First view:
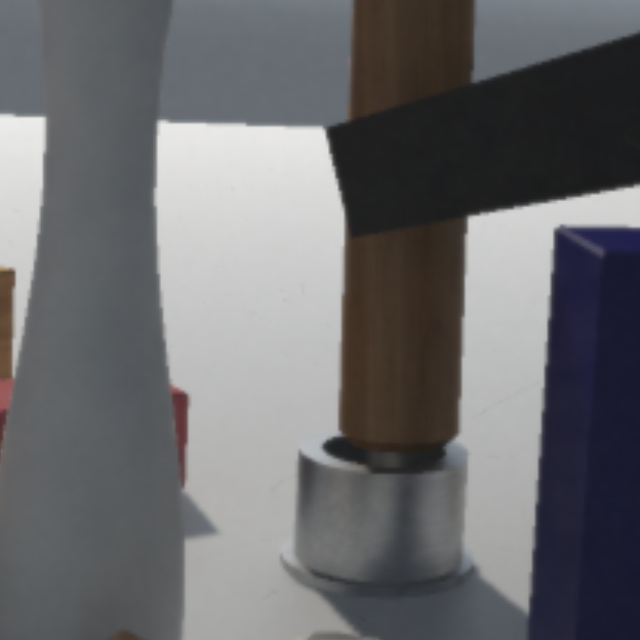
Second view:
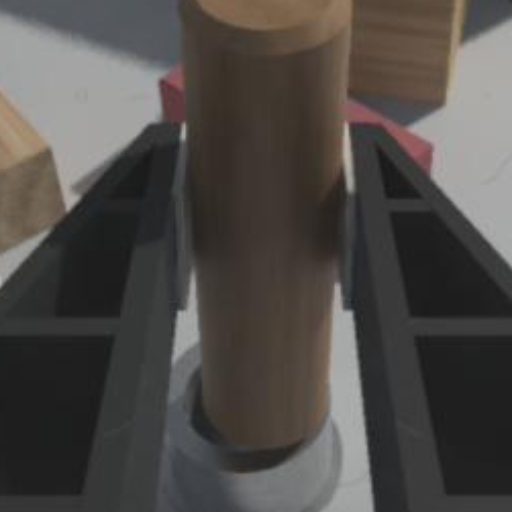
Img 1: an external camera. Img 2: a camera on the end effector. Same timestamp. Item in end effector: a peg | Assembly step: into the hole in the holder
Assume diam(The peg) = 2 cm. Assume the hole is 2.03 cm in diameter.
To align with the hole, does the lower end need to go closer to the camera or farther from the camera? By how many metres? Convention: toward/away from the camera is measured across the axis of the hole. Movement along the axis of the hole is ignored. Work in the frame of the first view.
closer, 0.0028 m
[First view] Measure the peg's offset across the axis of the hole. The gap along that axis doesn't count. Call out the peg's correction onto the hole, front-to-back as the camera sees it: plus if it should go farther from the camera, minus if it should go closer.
-2.8 mm
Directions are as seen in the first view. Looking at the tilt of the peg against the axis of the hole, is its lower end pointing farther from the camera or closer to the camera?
closer
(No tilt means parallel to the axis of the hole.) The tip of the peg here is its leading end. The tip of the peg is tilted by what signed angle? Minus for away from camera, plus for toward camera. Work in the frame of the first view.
+3°
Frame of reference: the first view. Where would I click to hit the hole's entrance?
x=383, y=449
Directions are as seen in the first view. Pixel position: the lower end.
x=398, y=441
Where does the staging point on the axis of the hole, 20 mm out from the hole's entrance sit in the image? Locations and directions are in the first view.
x=390, y=328
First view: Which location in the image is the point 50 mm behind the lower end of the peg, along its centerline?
x=409, y=139
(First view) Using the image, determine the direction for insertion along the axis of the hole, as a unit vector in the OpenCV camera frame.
[-0.06, 0.99, 0.12]
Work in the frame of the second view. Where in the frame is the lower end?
x=265, y=402
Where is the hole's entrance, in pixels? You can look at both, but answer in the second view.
x=245, y=396
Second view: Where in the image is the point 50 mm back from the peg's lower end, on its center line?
x=265, y=181
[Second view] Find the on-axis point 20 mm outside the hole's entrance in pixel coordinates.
x=238, y=322
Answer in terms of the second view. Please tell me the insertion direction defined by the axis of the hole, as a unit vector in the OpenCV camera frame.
[0.04, 0.70, 0.71]
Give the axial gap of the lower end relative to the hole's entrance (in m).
0.0006 m
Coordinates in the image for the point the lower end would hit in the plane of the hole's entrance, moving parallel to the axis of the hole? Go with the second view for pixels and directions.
x=265, y=404
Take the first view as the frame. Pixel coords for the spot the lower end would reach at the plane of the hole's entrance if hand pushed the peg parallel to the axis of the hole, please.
x=398, y=445
